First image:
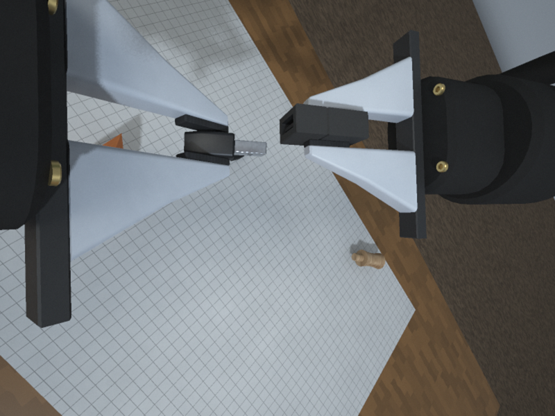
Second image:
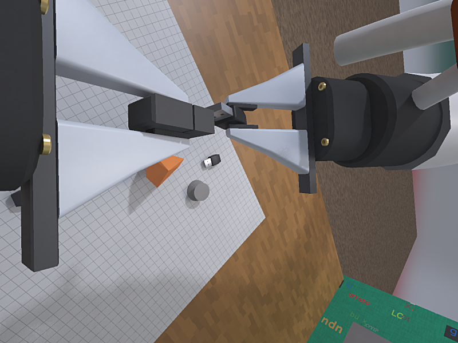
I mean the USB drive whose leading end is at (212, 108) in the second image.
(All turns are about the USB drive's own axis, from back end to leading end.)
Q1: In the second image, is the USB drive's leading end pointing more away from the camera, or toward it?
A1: toward
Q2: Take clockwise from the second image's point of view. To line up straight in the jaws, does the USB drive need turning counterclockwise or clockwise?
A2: clockwise
